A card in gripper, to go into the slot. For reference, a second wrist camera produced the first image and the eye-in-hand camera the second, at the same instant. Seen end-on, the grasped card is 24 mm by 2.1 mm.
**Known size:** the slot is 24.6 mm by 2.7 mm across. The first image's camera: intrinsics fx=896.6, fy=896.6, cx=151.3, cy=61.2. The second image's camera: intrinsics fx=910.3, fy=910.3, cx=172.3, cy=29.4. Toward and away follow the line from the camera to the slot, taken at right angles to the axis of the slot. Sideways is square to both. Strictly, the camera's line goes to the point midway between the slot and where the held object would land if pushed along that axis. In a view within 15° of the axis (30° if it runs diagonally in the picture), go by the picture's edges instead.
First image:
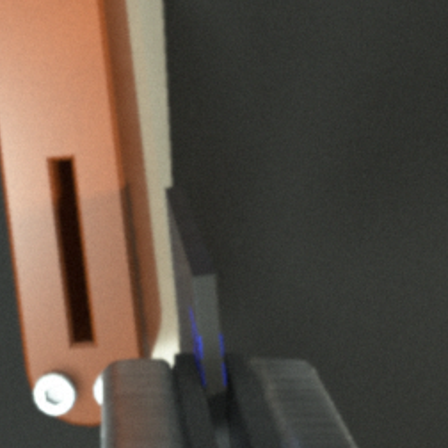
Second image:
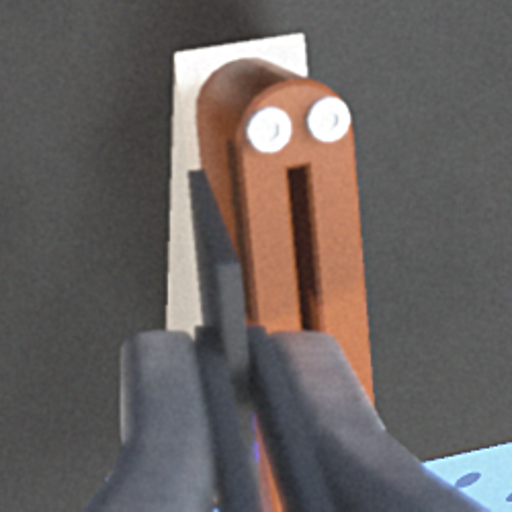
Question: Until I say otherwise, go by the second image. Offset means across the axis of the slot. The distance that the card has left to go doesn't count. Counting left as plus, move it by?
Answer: -15 mm
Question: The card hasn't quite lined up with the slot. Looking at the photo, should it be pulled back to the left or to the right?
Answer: It should be pulled back to the right.
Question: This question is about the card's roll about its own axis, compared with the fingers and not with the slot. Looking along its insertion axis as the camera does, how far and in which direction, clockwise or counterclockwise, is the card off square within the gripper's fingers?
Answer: It's 7° counterclockwise off square in the fingers.
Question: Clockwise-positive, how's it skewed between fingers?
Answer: -7°
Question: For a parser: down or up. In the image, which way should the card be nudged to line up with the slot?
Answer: down
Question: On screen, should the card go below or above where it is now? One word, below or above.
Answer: below
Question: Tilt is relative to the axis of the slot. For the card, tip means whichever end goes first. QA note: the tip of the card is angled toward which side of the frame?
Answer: Right
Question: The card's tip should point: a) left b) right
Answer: a
